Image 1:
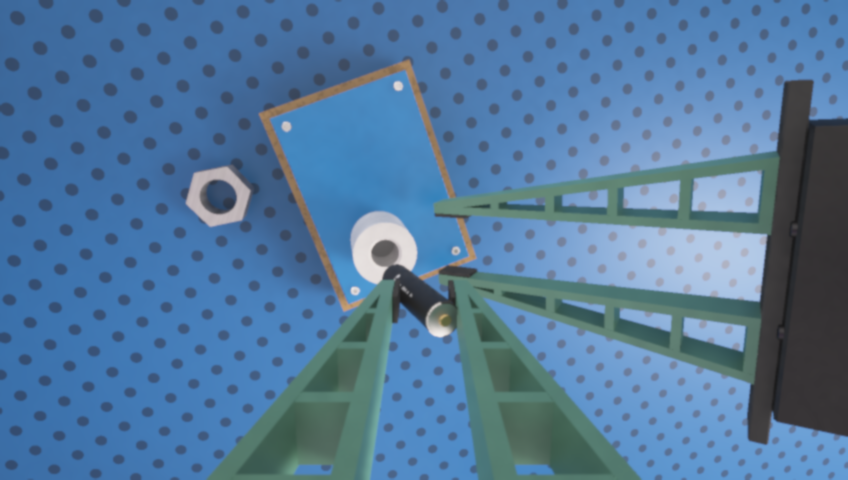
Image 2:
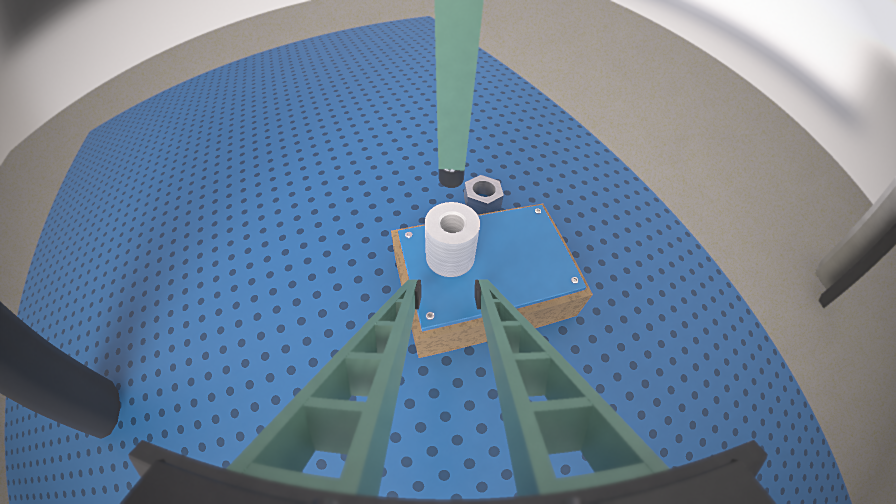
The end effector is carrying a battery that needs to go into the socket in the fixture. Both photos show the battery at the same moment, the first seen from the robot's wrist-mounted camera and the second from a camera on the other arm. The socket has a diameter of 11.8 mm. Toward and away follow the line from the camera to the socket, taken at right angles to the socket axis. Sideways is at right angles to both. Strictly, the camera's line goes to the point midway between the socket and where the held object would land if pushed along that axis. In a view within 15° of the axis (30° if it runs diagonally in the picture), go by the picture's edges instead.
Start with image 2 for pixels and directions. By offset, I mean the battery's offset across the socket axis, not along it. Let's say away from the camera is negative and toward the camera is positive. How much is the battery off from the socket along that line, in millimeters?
+0.7 mm
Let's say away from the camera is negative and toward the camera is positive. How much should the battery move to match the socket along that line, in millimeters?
-0.7 mm
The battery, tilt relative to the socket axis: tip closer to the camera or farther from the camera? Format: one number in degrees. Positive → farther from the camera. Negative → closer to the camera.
+11
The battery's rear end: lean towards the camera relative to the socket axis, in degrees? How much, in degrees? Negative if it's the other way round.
+11
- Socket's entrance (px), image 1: (385, 254)
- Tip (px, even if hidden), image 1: (395, 277)
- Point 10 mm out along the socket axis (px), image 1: (387, 260)
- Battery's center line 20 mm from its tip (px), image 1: (414, 294)
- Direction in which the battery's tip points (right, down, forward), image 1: [-0.36, -0.20, 0.91]
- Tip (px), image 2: (451, 178)
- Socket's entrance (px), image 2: (452, 222)
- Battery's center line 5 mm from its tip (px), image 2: (451, 171)
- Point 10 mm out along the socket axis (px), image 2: (453, 207)
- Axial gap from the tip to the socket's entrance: 28.5 mm
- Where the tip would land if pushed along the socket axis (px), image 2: (448, 222)
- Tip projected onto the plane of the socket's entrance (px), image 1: (387, 257)
